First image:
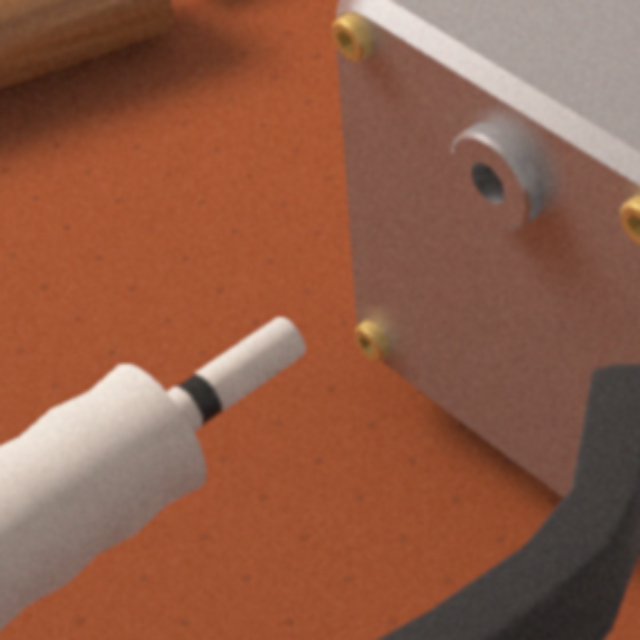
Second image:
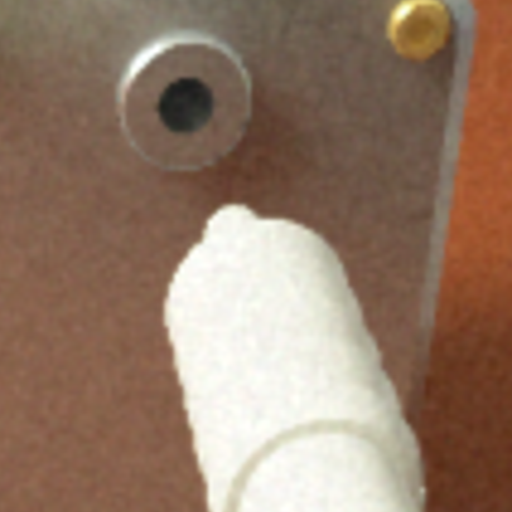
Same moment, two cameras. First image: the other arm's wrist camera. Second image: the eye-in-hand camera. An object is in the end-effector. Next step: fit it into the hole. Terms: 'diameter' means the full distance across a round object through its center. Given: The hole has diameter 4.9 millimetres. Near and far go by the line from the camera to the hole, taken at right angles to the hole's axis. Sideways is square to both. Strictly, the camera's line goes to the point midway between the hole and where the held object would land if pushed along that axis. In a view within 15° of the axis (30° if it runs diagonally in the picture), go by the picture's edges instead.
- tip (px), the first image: [290, 336]
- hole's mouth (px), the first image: [487, 183]
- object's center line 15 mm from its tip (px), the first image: [156, 428]
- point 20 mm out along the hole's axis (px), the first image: [338, 284]
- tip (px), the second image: [233, 232]
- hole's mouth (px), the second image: [186, 106]
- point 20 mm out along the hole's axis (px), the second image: [211, 186]
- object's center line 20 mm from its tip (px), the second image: [267, 338]
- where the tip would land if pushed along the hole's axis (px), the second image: [197, 119]
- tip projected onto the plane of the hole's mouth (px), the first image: [494, 196]

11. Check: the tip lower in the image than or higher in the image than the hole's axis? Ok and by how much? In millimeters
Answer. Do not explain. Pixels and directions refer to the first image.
1.5 mm lower

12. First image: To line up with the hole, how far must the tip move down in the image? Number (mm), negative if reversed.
-1.5

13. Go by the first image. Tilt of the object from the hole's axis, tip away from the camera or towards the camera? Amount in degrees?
0 degrees

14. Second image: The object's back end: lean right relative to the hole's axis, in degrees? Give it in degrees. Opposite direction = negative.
0
